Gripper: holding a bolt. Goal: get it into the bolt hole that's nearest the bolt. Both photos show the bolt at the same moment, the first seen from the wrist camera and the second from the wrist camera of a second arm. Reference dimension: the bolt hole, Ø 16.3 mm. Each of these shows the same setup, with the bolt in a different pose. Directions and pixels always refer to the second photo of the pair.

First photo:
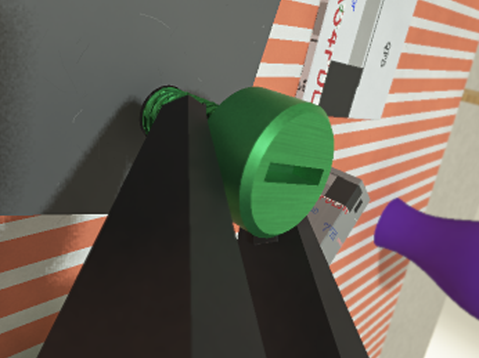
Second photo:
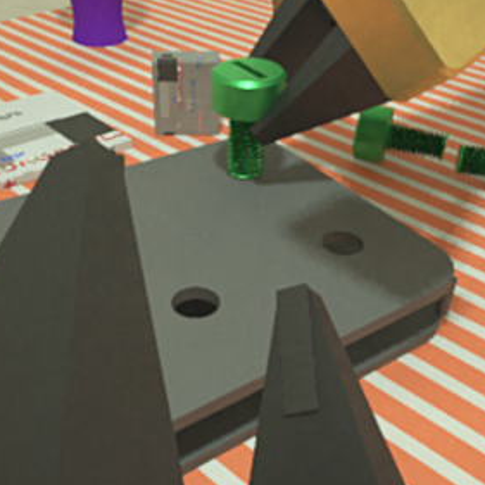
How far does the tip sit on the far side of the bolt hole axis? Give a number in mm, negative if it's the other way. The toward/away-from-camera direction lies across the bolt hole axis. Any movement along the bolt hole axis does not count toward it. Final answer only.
0.0

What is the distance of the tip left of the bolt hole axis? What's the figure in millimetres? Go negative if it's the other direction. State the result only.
0.0

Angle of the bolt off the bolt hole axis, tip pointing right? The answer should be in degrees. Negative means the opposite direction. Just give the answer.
0

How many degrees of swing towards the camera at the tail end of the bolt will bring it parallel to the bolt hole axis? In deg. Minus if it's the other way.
0
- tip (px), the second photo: [244, 171]
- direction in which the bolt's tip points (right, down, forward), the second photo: [-0.03, 0.81, 0.59]

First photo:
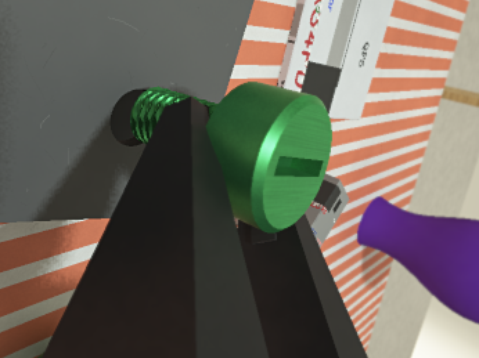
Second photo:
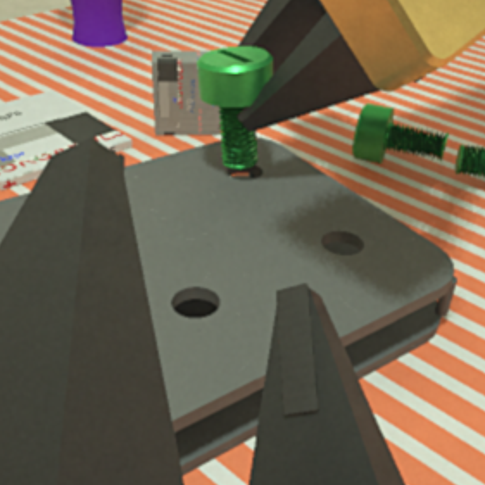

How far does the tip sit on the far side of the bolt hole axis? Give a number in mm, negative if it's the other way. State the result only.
-0.9

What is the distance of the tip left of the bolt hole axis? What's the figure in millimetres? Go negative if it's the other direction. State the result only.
+2.3

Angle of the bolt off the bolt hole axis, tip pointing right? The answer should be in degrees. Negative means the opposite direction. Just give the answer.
+5

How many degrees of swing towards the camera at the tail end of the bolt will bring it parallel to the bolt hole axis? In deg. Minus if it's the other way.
+2
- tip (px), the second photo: [240, 161]
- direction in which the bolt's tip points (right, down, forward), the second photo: [0.05, 0.83, 0.55]

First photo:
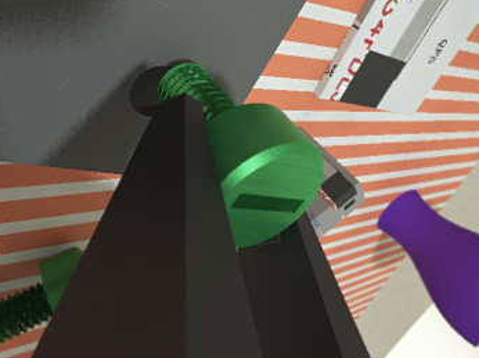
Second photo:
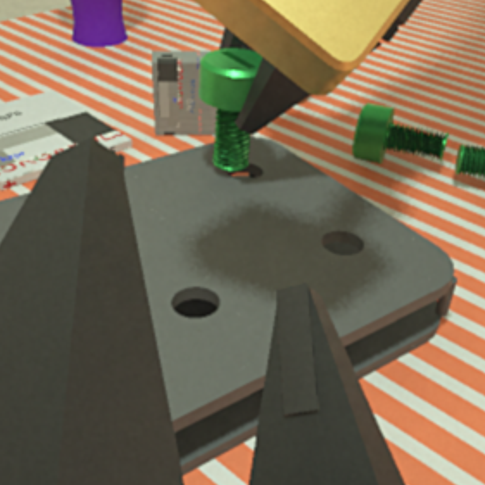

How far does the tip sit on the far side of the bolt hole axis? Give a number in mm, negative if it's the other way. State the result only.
0.0

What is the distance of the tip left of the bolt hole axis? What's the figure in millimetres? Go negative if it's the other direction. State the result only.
+6.4

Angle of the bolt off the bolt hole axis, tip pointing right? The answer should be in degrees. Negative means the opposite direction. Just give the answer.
-2

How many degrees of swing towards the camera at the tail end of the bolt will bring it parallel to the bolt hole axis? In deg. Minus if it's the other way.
+1
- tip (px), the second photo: [230, 163]
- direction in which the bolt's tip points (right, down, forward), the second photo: [-0.08, 0.81, 0.58]

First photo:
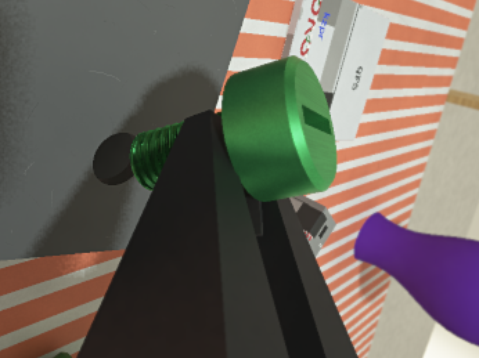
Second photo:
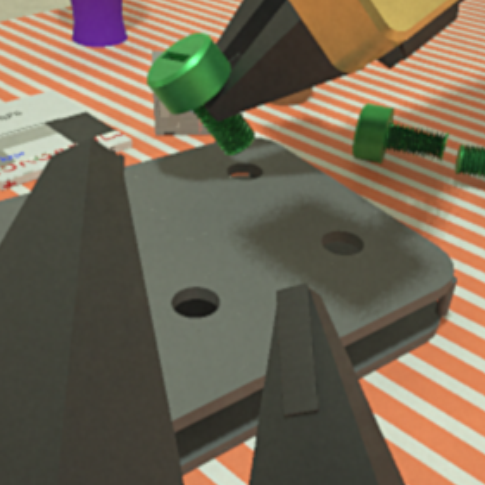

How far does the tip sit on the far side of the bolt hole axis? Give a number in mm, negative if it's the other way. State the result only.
-4.9

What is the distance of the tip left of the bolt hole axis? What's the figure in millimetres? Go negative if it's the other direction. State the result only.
+2.5

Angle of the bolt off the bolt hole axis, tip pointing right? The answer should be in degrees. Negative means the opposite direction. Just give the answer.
+34

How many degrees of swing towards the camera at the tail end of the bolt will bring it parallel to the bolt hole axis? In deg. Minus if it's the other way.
-8
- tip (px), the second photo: [240, 143]
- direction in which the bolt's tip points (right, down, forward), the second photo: [0.54, 0.61, 0.58]
